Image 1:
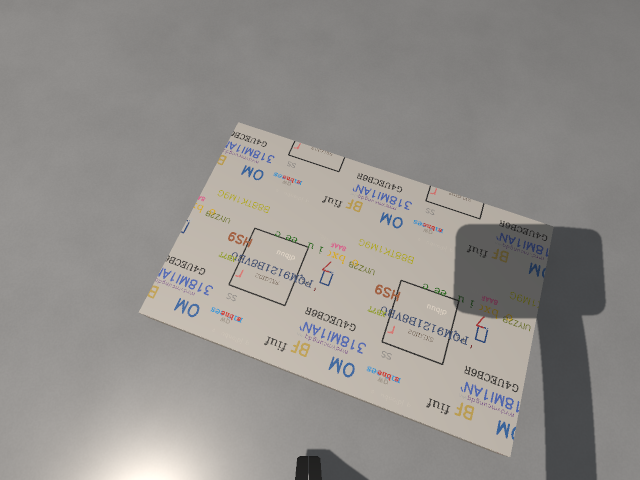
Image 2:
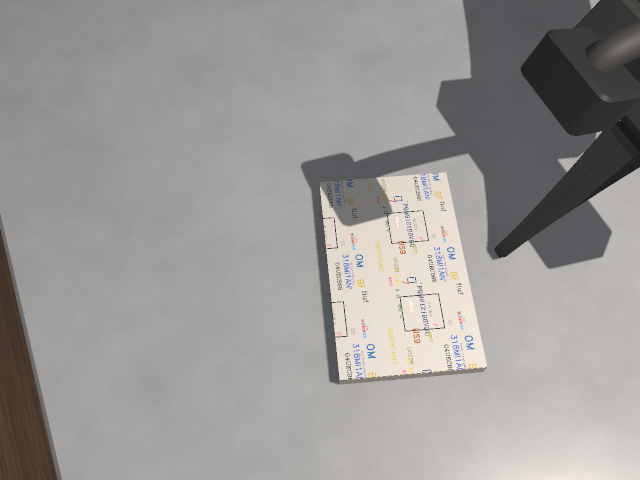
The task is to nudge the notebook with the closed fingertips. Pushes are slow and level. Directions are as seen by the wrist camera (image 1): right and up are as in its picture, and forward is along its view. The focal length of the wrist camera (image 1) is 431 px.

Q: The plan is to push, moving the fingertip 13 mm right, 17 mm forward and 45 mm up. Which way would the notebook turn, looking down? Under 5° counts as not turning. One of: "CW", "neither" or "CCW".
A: neither
